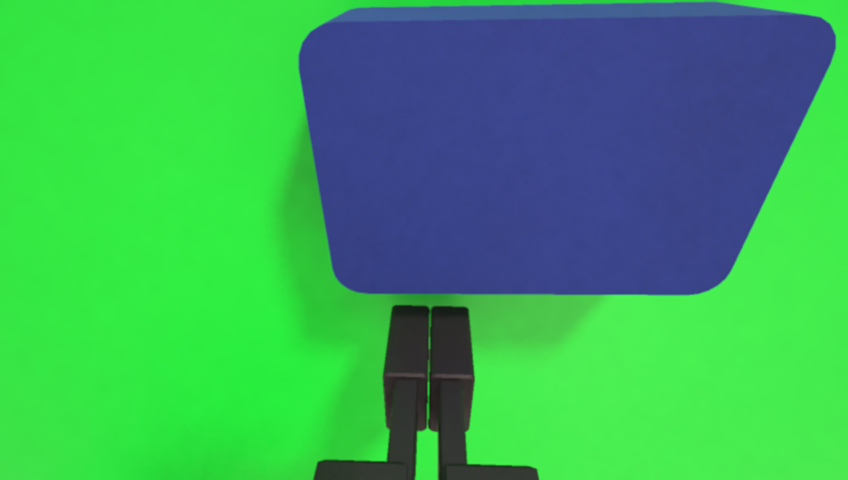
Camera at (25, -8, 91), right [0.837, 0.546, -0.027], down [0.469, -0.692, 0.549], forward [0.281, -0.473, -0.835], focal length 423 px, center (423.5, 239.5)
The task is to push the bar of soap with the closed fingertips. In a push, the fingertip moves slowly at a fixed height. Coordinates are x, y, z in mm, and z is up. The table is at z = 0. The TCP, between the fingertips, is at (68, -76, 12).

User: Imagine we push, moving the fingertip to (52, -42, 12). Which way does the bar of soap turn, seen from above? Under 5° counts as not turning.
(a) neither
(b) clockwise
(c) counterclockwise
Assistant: b
